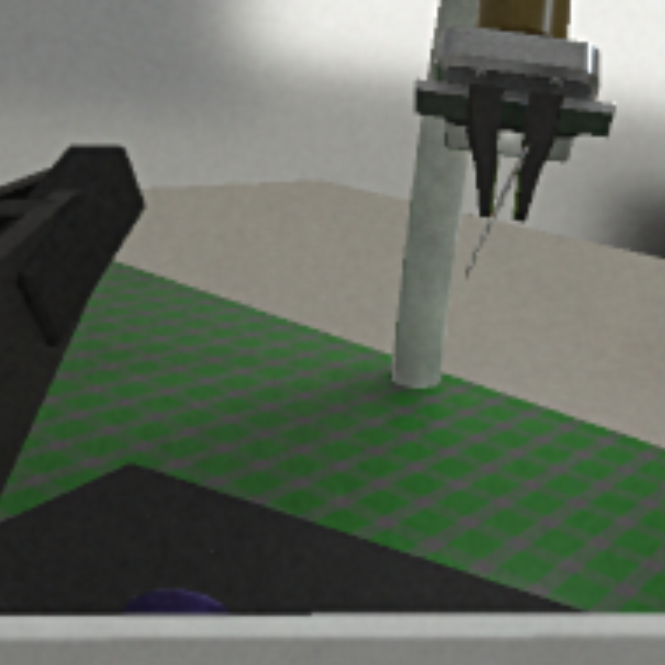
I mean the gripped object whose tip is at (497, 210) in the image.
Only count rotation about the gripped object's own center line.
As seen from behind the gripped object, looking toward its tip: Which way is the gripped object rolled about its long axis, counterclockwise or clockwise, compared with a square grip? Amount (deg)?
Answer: counterclockwise, 19°
